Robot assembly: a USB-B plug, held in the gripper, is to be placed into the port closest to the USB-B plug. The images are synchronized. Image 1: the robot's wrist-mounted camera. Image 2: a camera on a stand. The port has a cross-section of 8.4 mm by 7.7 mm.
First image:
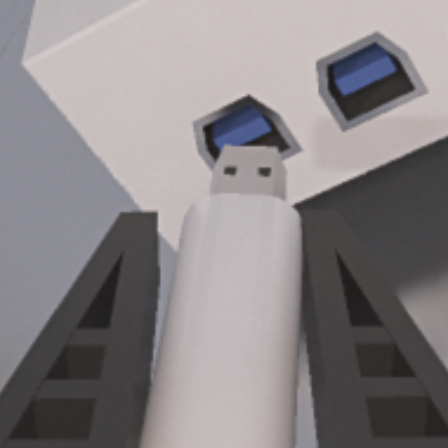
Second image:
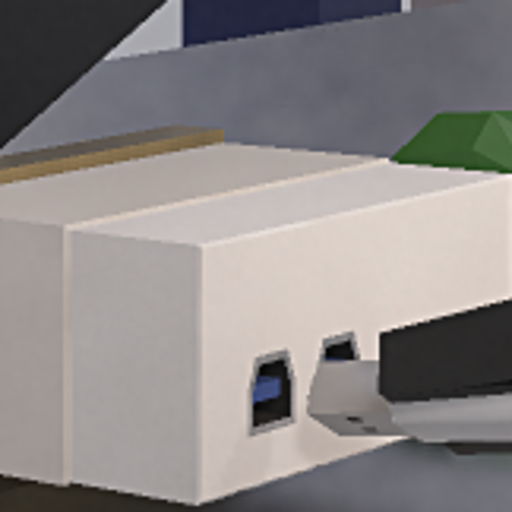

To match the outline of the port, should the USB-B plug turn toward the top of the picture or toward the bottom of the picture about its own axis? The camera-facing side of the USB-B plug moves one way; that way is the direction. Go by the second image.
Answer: down

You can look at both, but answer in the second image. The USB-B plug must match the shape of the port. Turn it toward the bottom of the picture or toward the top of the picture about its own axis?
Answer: down

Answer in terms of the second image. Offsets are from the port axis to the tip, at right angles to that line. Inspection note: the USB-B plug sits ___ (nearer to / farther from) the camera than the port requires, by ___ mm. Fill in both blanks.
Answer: Farther from, 0.9 mm

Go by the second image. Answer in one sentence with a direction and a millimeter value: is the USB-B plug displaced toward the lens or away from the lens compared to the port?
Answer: It is displaced 0.9 mm away from the lens.
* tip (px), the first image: x=250, y=174
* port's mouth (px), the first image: x=242, y=139
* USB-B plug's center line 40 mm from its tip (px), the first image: x=221, y=417
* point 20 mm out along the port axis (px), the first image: x=244, y=255
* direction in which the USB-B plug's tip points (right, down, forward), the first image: [0.08, -0.58, 0.81]
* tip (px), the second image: x=326, y=397
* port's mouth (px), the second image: x=271, y=391
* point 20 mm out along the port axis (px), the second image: x=414, y=413
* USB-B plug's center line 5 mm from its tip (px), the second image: x=361, y=396
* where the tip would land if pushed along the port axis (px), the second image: x=275, y=390
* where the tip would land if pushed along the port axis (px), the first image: x=249, y=135
